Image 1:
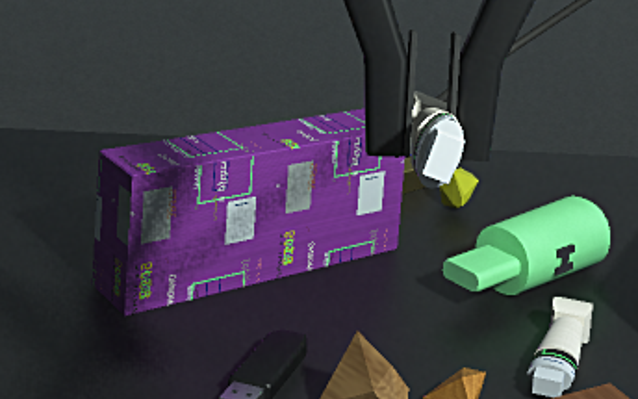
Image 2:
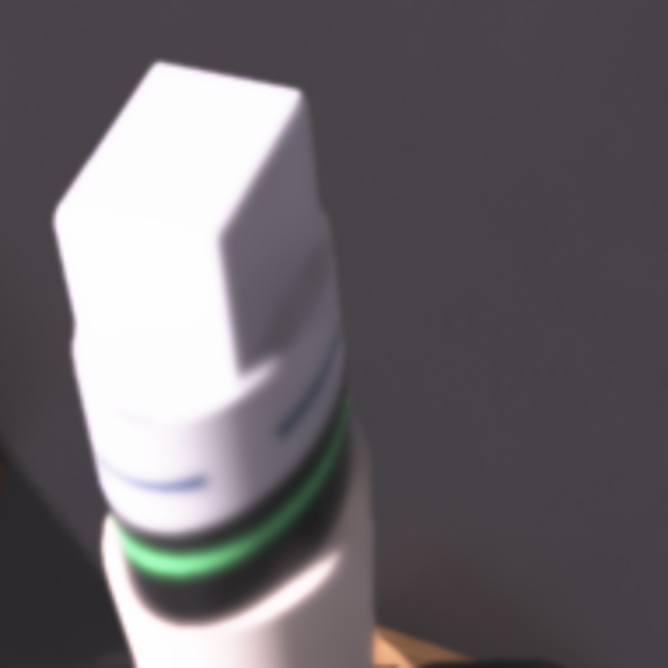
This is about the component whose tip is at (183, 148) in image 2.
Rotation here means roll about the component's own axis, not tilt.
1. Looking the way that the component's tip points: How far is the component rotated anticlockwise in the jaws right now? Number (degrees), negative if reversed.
+18
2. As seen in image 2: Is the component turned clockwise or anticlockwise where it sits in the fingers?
Clockwise
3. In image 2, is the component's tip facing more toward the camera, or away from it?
Toward
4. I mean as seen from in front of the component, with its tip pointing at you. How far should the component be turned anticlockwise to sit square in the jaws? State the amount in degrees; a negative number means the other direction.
+18
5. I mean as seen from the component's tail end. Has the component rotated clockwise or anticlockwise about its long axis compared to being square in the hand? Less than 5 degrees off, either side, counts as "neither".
Anticlockwise
